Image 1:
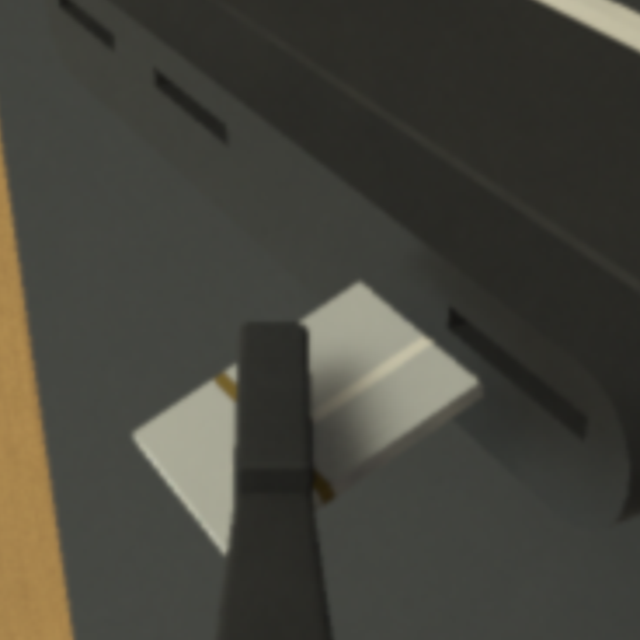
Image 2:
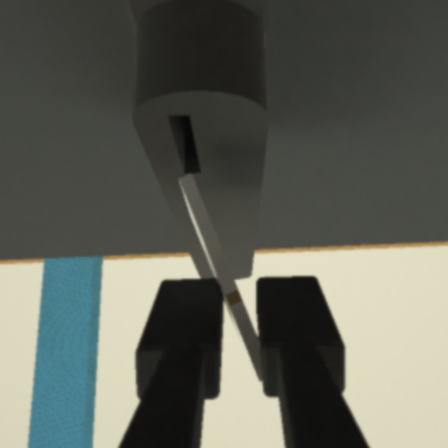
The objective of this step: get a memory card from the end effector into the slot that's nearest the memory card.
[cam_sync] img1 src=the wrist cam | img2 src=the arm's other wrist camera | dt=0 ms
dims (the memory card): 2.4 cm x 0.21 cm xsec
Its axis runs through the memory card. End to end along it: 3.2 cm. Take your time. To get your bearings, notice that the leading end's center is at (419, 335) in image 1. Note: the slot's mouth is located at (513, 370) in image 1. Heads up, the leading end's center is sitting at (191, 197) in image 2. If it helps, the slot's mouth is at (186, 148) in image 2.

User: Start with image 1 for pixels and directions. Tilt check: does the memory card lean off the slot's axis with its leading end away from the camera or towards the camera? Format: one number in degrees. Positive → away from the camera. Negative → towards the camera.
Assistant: -13

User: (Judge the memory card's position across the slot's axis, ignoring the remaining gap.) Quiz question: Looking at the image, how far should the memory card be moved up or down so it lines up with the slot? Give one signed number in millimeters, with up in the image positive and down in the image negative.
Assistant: -7 mm

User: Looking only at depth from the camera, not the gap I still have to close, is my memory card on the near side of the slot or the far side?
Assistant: It's on the far side.

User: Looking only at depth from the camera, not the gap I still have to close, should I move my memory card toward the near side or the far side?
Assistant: Toward the near side.

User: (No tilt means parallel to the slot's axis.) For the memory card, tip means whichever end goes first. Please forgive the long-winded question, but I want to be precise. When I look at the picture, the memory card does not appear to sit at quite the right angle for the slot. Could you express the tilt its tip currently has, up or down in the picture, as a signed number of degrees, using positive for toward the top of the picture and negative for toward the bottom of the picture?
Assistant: +17°

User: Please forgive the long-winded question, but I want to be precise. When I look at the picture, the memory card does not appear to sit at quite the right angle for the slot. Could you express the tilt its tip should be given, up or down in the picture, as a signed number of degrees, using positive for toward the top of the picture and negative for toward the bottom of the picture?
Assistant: -17°
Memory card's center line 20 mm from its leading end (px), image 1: (272, 435)
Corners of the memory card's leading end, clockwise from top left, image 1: (360, 281), (480, 381), (484, 394), (365, 294)
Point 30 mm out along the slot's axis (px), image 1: (265, 449)
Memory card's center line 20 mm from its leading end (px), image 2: (234, 306)
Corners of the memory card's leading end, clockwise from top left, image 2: (178, 177), (191, 172), (201, 213), (191, 217)
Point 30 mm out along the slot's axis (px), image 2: (185, 346)
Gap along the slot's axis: 5 mm
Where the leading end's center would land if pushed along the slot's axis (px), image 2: (191, 170)
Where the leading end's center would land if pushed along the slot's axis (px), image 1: (457, 323)
